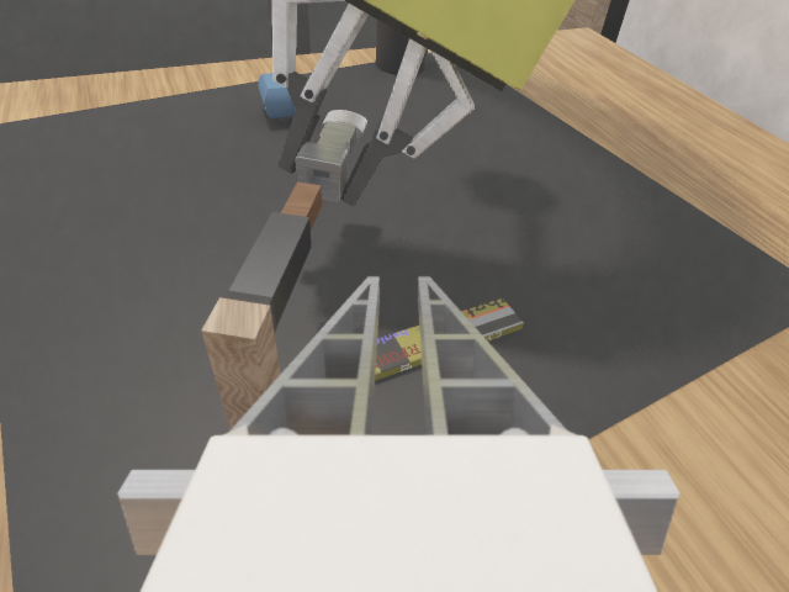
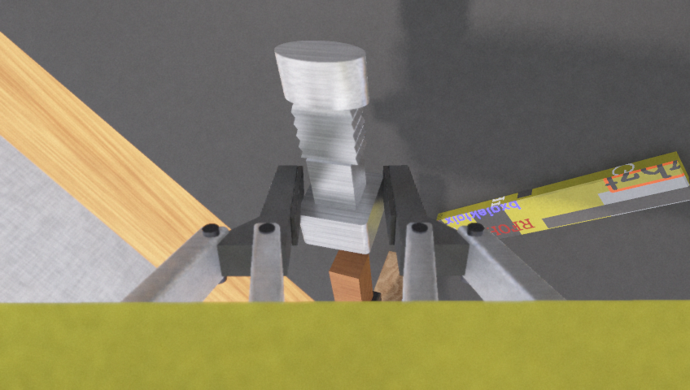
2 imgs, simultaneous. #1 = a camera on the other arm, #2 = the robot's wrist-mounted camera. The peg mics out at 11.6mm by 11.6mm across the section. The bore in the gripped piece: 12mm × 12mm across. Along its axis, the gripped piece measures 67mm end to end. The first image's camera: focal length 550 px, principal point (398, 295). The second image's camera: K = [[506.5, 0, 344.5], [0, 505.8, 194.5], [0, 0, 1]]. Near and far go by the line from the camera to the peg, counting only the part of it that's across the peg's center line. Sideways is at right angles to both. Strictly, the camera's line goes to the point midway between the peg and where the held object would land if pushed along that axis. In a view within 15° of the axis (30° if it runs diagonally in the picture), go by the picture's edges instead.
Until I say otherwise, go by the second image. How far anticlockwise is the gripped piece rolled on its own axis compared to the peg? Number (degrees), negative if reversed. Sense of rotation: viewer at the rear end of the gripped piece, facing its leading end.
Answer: 3.5
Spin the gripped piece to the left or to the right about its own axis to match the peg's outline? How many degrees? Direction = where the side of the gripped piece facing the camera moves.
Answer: 3.5 degrees left
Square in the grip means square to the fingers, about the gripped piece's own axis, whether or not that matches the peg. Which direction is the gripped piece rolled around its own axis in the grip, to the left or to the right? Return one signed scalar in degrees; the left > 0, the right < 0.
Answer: 17.2
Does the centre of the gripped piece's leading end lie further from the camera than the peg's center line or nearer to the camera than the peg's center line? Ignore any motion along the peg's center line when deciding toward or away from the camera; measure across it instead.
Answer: Further
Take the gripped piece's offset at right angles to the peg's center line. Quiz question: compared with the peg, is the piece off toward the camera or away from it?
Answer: Away from it
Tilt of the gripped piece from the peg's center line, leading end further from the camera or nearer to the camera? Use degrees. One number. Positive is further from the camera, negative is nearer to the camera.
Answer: 0.5
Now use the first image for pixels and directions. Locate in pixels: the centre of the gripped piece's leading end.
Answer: (318, 180)
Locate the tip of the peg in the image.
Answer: (309, 194)
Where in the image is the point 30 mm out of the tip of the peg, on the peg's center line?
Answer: (325, 162)
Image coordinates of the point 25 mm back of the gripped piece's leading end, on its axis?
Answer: (330, 155)
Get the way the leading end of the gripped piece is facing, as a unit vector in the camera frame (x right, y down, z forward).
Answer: [-0.16, 0.69, -0.70]
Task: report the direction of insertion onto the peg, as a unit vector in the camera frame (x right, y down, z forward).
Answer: [-0.16, 0.68, -0.71]
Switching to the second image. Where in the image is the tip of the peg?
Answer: (349, 262)
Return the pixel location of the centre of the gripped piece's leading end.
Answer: (345, 223)
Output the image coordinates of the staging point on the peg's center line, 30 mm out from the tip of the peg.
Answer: (340, 207)
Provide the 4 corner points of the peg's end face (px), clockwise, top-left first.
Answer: (340, 247), (368, 254), (358, 278), (328, 271)
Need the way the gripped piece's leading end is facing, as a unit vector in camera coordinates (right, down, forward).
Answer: [0.10, 0.69, 0.72]
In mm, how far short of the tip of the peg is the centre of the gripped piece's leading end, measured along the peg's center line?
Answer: 17.8 mm
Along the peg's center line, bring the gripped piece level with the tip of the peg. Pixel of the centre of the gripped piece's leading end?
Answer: (350, 254)
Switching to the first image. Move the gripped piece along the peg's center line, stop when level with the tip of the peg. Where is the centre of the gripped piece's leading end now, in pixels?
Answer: (308, 200)
